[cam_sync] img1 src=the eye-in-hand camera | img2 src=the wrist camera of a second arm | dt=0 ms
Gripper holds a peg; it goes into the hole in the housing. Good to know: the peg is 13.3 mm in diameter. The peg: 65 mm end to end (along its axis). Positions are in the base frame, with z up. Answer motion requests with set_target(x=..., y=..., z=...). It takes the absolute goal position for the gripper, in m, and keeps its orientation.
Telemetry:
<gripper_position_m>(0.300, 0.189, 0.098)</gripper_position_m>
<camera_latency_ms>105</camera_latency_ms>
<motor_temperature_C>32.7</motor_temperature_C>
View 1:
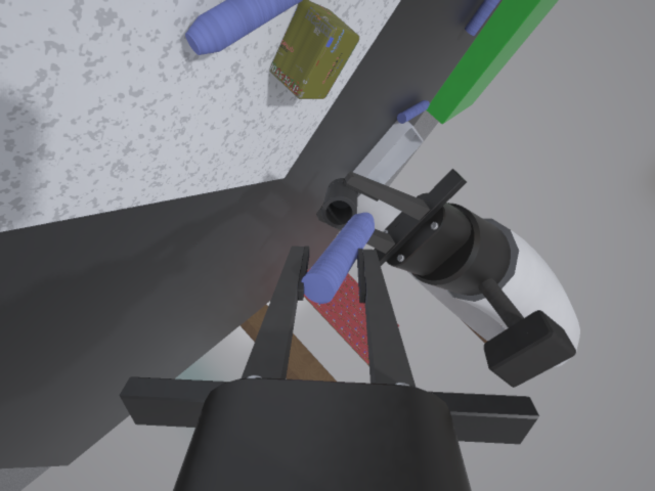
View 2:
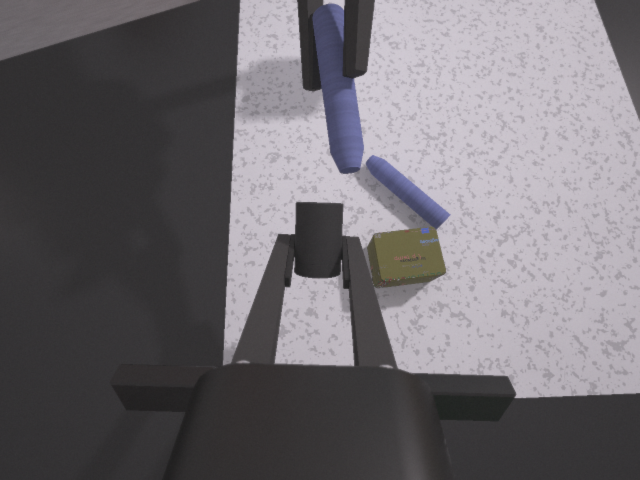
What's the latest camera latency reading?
105 ms
